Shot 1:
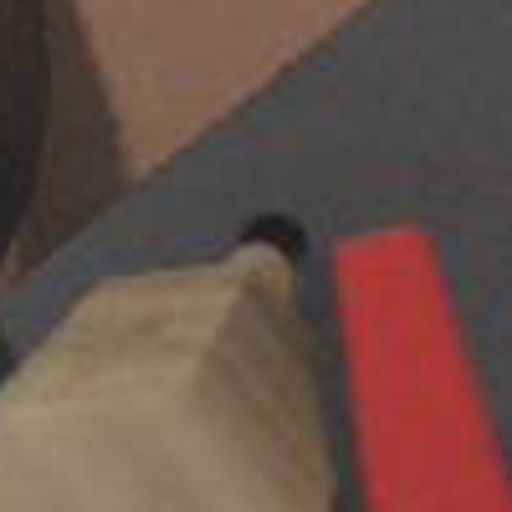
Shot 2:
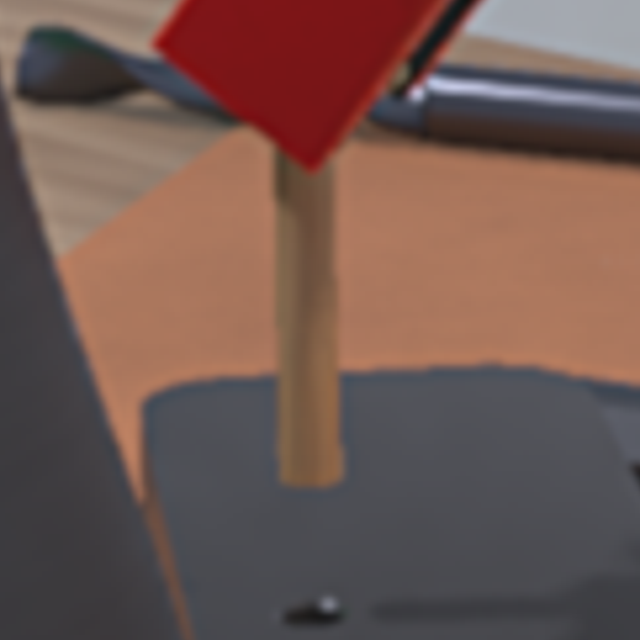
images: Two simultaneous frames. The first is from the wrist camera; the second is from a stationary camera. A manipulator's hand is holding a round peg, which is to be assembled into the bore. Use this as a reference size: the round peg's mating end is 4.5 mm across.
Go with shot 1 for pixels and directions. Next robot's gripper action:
It's lined up and straight, so slide it straight in.
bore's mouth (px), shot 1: [272, 248]
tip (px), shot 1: [257, 278]
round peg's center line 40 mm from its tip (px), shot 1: [170, 460]
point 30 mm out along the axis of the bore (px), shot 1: [222, 347]
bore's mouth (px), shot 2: [312, 613]
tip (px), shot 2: [309, 477]
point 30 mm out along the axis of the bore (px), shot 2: [304, 230]
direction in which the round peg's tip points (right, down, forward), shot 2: [-0.05, 0.94, 0.34]
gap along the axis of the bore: 1.09 cm
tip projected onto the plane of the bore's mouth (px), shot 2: [312, 613]
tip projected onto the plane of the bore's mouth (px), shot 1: [272, 248]
